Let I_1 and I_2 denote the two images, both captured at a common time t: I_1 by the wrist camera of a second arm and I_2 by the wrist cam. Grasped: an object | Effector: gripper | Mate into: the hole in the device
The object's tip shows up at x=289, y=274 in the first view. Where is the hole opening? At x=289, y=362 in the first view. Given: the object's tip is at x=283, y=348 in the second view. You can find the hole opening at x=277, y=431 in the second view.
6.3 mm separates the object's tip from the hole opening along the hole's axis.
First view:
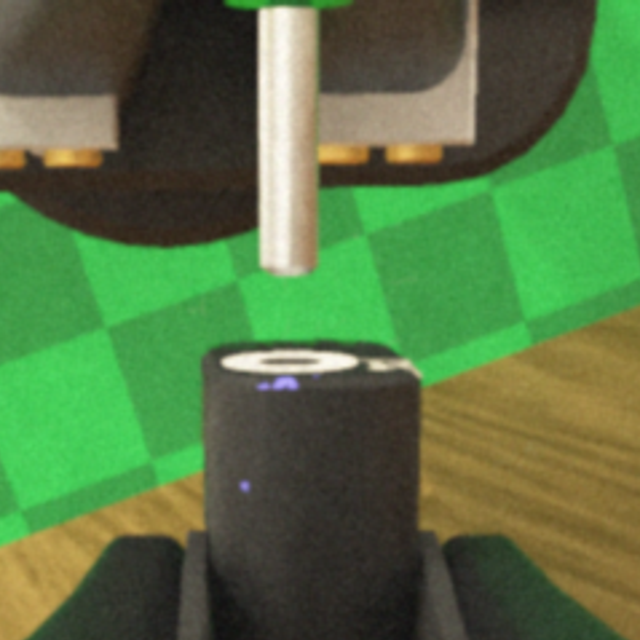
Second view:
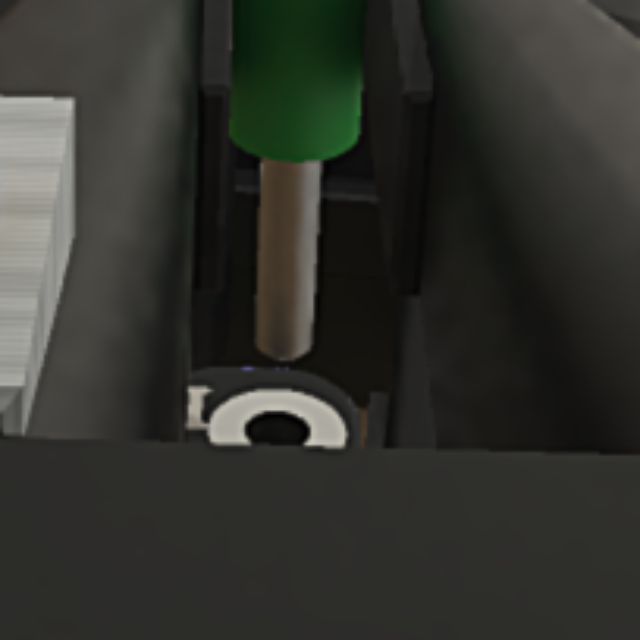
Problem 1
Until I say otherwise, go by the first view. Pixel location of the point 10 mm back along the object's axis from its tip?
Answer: x=289, y=125
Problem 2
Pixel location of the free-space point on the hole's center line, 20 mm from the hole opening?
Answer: x=289, y=68
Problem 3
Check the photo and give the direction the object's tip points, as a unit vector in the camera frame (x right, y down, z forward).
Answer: [0.01, 0.97, 0.25]
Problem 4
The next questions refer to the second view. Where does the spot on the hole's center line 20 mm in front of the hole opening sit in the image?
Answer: x=289, y=186
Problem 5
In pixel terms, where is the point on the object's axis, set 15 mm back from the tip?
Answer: x=291, y=166
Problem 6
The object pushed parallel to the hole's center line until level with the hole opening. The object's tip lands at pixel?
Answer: x=279, y=421
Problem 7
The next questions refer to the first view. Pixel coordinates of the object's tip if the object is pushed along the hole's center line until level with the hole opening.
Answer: x=289, y=364
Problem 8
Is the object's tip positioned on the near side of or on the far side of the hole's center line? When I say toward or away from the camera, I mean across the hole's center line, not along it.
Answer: near side
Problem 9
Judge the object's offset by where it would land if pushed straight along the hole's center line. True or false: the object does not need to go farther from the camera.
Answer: False
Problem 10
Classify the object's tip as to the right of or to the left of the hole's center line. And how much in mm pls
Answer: 0.0 mm
